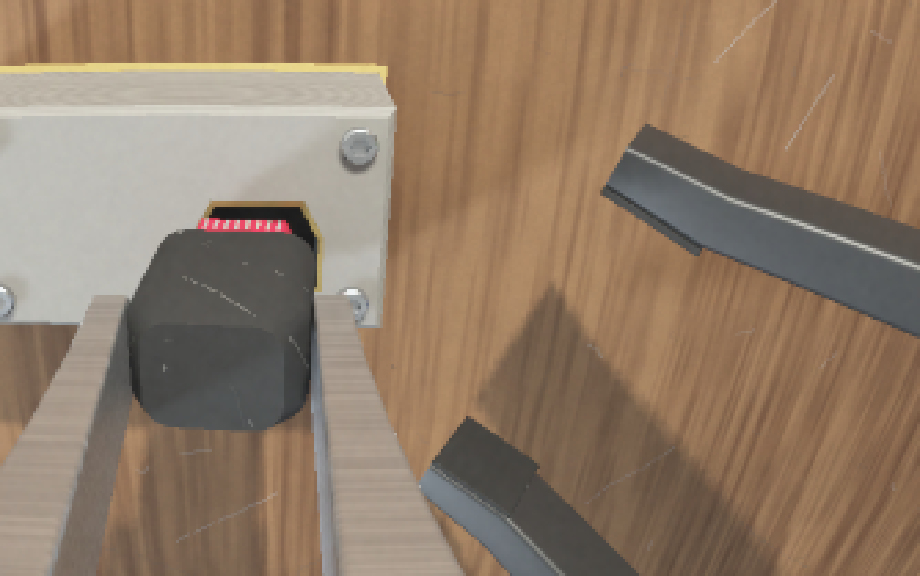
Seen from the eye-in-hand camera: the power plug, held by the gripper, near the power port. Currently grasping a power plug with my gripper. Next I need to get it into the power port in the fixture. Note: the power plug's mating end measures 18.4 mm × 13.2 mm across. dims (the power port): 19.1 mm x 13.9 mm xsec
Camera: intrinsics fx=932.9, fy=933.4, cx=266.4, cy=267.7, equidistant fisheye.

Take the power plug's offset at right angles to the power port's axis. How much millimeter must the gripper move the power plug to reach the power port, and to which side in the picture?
2 mm to the right

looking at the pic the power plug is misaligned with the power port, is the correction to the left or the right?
to the right

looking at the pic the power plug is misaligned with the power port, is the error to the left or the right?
to the left

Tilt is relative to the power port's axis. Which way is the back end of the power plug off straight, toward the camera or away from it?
Toward the camera, by 3°.

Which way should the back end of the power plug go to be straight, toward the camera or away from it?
Away from the camera, by 3°.

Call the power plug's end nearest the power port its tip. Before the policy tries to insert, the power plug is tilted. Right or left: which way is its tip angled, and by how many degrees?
Right, 5 degrees

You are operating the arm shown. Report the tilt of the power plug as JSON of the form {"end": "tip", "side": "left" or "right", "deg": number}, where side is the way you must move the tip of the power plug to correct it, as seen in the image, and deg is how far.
{"end": "tip", "side": "left", "deg": 5}

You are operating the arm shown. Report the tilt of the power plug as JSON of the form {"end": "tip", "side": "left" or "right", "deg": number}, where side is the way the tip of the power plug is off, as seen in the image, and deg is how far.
{"end": "tip", "side": "right", "deg": 5}
